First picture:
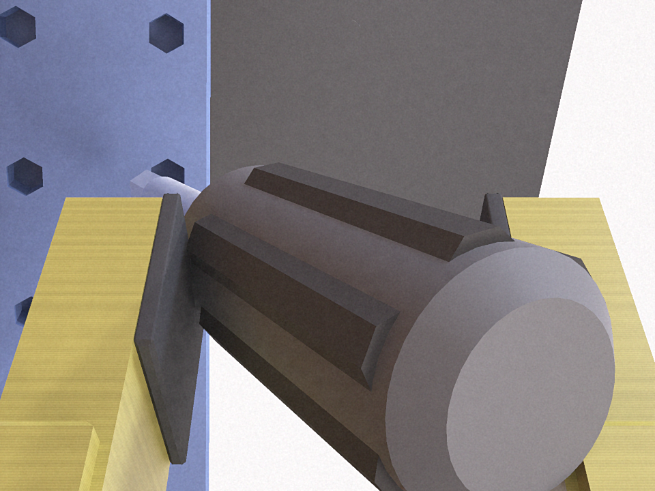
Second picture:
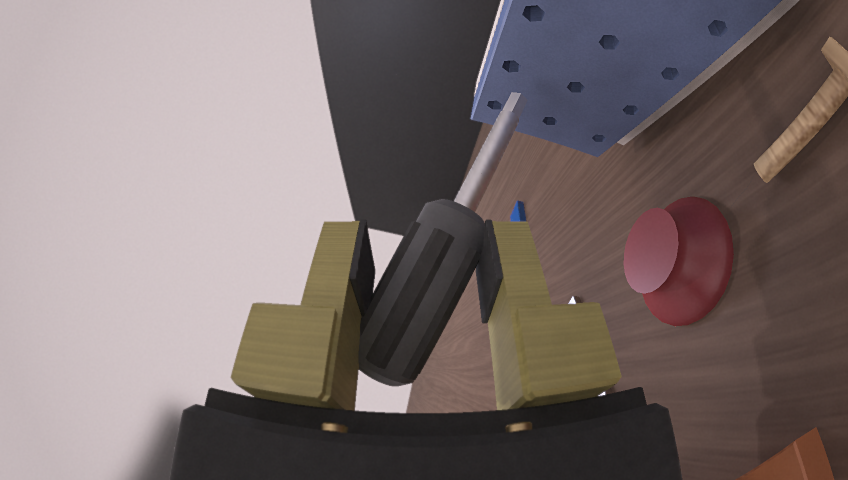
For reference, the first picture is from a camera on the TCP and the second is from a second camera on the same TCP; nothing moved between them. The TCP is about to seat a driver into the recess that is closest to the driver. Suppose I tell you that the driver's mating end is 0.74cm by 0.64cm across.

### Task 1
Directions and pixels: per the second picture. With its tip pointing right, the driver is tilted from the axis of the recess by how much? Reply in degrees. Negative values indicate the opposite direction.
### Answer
15
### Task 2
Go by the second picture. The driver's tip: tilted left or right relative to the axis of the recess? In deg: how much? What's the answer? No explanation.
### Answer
Right, 15°
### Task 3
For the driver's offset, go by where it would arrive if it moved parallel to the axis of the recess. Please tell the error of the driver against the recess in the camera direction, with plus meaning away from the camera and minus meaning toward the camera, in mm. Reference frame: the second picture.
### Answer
+1.1 mm
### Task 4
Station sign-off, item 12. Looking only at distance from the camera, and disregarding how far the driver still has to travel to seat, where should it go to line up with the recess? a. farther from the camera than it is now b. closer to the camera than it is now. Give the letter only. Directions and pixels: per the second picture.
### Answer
b
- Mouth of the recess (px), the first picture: (167, 177)
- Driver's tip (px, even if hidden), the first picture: (147, 189)
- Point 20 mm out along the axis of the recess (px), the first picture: (170, 194)
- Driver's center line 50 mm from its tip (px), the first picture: (250, 246)
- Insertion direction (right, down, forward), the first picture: [-0.21, -0.24, 0.95]
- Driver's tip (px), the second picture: (518, 98)
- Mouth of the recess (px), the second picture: (511, 66)
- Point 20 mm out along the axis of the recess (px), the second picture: (506, 105)
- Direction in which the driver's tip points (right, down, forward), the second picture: [0.46, -0.87, 0.15]
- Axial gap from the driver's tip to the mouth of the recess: 0.0148 m
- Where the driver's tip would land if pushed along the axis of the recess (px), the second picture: (521, 69)
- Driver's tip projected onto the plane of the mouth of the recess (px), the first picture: (147, 176)
